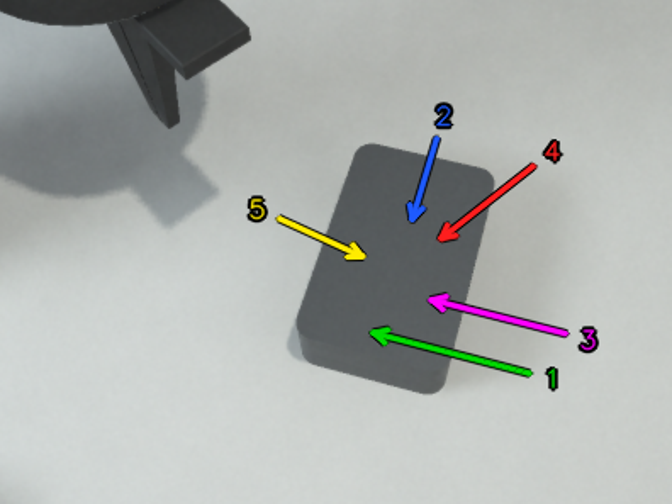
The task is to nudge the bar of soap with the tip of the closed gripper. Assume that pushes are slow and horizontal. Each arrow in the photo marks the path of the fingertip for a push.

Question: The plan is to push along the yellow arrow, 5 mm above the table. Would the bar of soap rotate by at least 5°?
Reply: No
